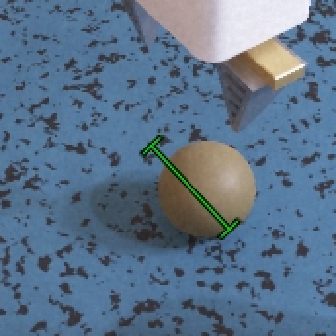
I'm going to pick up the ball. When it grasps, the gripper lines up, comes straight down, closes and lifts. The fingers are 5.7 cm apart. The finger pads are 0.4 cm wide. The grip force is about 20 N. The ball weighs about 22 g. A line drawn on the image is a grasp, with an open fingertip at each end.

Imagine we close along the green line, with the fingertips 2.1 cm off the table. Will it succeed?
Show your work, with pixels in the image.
Open fingertips: (151, 145) and (229, 229)
Way in: clear.
The fingers overlap it by 1.9 cm from their tips.
Width at the pads: 3.9 cm
Once gripped, the pads press on it about 10° from head-on.
Weight: about 22 g
Center of mass: (206, 189), 0.6 cm horizontally from the middle of where it's gripped
The pads can hold that.
Answer: Yes.
